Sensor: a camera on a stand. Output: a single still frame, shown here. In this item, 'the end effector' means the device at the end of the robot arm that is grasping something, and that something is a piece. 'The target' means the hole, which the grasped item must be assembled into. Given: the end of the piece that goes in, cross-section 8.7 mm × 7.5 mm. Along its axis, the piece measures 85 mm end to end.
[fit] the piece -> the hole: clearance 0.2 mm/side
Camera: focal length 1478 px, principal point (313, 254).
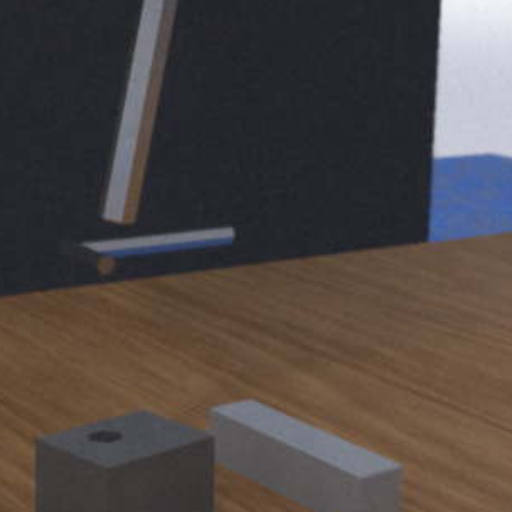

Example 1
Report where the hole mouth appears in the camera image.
(105, 436)

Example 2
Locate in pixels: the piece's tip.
(116, 219)

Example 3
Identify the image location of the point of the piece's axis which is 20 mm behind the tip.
(132, 136)

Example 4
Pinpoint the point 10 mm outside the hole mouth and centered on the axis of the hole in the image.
(105, 397)

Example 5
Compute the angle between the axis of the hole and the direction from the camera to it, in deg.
70°

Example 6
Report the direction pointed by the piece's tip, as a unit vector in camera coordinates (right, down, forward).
[-0.21, 0.96, 0.20]

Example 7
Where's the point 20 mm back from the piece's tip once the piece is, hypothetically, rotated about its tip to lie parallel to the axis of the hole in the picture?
(117, 134)

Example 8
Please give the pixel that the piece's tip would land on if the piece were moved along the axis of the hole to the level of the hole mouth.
(114, 440)

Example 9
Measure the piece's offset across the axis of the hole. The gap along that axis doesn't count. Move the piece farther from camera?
Yes

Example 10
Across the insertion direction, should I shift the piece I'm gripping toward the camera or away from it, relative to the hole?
I should shift it away from the camera.

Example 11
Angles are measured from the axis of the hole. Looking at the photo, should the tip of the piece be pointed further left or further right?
It should be pointed further right.

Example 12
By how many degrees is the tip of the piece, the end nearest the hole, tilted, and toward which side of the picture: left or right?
10° to the left
